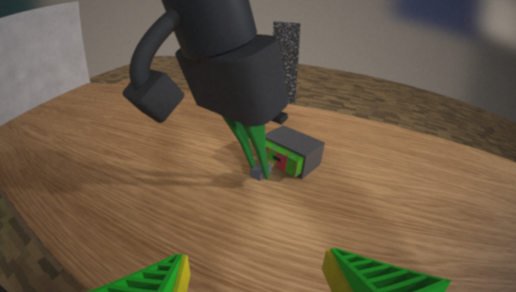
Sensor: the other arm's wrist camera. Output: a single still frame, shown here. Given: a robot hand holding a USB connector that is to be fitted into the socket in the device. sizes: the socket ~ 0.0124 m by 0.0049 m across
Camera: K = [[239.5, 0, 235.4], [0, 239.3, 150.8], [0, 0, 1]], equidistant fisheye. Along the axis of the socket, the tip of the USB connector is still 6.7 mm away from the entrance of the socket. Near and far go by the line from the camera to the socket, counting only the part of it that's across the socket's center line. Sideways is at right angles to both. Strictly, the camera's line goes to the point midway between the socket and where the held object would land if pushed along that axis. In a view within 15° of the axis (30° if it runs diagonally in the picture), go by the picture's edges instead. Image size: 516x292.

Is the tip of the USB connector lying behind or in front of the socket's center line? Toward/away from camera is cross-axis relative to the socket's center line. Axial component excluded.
behind
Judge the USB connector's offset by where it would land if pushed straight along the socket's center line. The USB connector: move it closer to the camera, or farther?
Closer
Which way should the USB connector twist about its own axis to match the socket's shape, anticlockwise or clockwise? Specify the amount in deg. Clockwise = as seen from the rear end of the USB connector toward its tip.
Unclear from this view: probably between 25° clockwise and 12° anticlockwise. I'd look again from closer, or from another side.
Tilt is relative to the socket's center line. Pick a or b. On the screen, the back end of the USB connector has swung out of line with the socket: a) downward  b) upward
a
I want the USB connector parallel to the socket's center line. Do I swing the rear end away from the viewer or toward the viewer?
away
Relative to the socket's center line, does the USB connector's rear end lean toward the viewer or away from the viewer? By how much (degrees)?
toward, 5°
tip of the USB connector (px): x=271, y=162
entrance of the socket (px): x=276, y=158
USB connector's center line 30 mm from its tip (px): x=258, y=173
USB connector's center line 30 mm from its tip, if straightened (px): x=255, y=172
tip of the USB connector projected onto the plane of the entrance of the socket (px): x=275, y=160
